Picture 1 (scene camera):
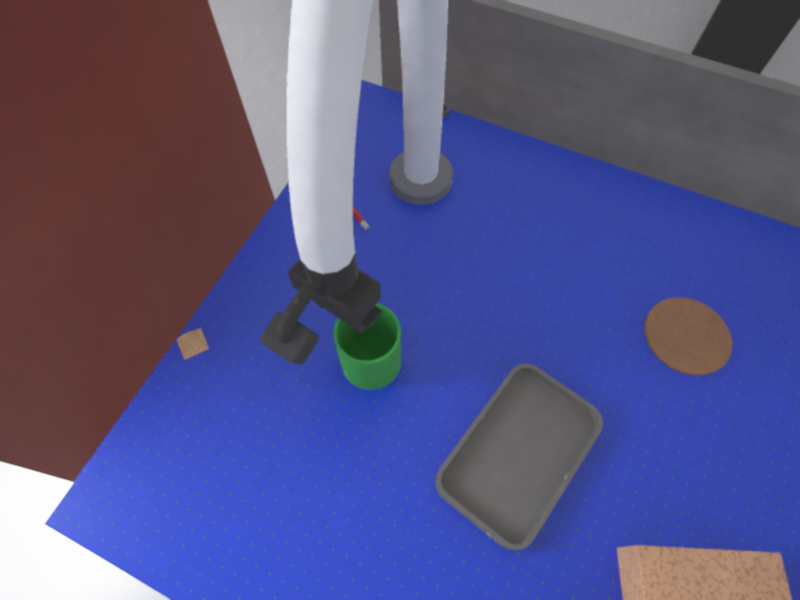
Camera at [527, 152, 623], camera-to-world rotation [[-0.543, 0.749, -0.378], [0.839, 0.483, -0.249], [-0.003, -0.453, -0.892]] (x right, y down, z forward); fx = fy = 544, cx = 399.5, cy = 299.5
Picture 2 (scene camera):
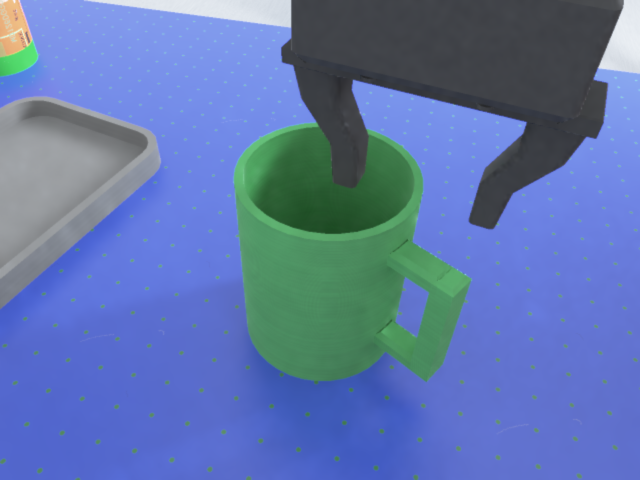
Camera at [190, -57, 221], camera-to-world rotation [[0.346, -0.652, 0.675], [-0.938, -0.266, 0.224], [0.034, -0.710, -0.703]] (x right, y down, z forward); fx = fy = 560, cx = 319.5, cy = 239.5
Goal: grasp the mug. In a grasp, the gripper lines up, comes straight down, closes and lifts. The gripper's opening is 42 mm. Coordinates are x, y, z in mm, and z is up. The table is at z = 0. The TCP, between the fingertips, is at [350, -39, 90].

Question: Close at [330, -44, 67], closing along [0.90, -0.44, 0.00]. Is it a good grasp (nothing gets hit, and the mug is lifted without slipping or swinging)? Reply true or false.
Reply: true
